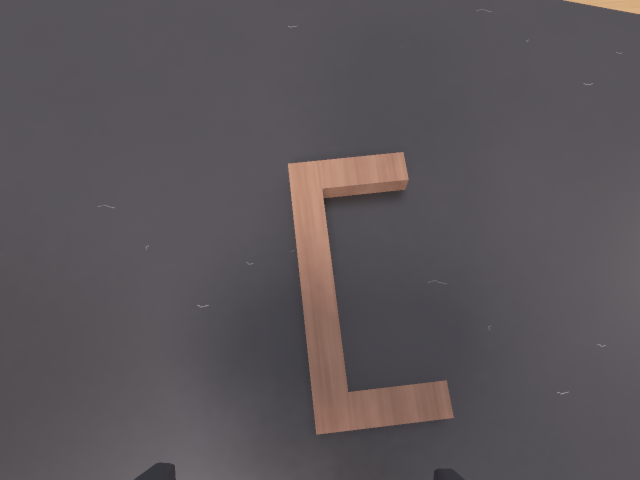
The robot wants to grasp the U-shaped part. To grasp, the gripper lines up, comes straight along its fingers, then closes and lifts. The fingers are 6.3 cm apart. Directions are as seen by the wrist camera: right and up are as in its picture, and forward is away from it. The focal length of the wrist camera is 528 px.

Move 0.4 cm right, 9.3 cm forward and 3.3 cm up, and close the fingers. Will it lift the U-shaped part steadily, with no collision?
No.
